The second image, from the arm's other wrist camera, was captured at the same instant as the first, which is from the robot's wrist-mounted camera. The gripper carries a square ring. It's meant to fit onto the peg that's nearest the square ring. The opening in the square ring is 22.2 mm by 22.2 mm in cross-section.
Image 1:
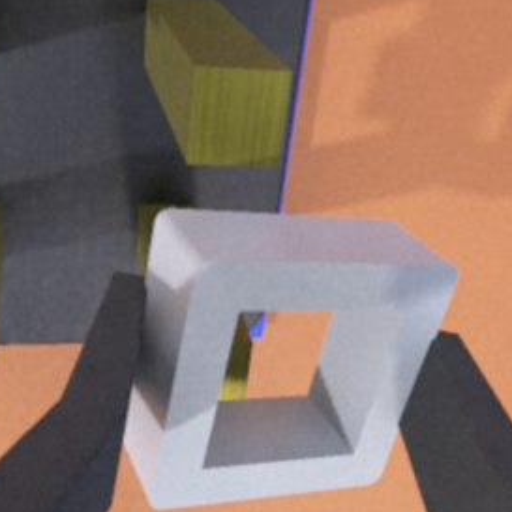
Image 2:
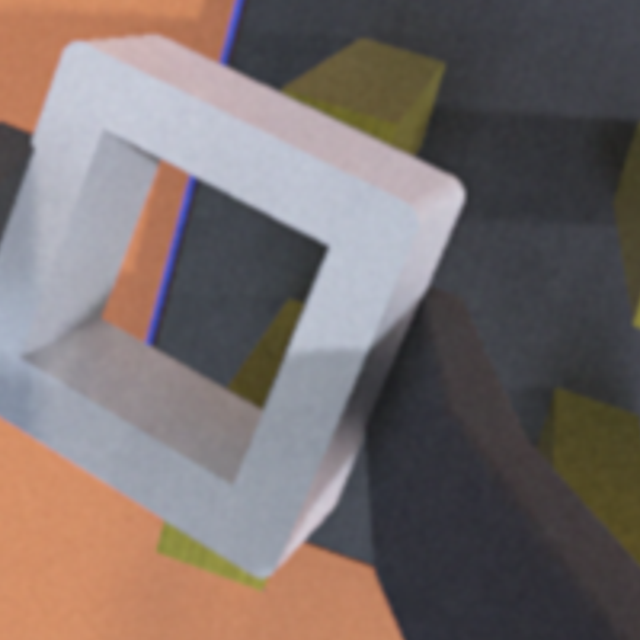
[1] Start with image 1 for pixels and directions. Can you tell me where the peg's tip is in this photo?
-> (210, 376)
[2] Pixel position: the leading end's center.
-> (256, 331)
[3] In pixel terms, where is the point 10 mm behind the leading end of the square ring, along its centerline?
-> (288, 372)
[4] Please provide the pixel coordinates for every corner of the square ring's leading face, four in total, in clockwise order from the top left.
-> (156, 206), (399, 219), (330, 424), (118, 441)
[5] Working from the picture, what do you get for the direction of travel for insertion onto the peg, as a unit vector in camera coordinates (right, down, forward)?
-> [-0.18, -0.56, 0.81]
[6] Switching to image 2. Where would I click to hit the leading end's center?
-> (237, 269)
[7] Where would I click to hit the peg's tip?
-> (322, 163)
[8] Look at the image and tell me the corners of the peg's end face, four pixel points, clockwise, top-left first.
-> (281, 89), (396, 124), (364, 238), (250, 202)
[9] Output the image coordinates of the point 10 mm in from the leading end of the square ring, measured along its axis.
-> (188, 293)
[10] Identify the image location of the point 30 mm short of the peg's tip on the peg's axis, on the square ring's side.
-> (248, 242)
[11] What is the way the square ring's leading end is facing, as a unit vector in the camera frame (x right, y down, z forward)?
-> [0.36, -0.04, 0.93]
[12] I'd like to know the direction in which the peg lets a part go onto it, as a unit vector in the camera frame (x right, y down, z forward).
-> [0.18, -0.09, 0.98]
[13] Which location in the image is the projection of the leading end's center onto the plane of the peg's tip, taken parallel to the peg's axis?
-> (250, 254)
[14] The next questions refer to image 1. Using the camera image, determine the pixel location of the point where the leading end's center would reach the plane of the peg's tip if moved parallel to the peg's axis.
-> (248, 312)
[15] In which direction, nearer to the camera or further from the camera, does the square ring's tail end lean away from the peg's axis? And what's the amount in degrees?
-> 4° further
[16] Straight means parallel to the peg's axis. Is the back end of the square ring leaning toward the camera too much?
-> No
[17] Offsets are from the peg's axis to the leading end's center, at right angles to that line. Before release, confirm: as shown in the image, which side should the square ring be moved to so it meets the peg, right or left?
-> Left
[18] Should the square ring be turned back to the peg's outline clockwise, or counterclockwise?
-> counterclockwise
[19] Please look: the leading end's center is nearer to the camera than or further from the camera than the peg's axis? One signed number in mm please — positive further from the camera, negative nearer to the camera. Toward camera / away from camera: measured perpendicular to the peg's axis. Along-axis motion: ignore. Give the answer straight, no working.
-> -8.3
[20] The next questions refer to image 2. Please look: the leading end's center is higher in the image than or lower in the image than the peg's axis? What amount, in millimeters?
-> 9.2 mm lower
